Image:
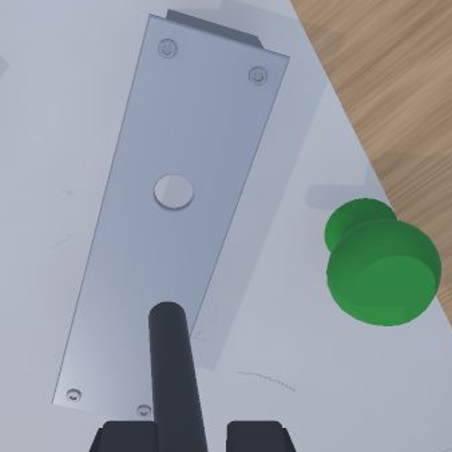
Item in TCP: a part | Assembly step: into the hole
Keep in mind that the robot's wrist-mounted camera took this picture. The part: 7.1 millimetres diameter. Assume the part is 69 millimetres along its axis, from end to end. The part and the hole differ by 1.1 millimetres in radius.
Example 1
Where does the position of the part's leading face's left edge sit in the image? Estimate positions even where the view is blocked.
(152, 315)

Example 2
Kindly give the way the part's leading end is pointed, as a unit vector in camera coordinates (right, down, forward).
[-0.09, -0.38, 0.92]

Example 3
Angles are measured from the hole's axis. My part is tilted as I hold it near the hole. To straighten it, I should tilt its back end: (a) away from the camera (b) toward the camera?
a

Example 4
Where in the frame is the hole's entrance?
(173, 193)

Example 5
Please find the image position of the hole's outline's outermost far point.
(172, 211)

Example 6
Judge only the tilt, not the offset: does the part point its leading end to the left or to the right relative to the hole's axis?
left

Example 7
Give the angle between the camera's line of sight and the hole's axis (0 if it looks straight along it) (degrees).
23°

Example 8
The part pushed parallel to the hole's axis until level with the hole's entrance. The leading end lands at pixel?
(172, 227)

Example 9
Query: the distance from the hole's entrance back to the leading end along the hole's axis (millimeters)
38 mm

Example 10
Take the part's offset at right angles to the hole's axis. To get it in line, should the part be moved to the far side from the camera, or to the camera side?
To the camera side, 9 mm.

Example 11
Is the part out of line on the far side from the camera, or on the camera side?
On the far side from the camera, 9 mm.

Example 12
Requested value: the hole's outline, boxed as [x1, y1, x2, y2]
[154, 175, 193, 211]

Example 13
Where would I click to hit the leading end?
(166, 315)

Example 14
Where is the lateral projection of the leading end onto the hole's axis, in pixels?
(168, 275)
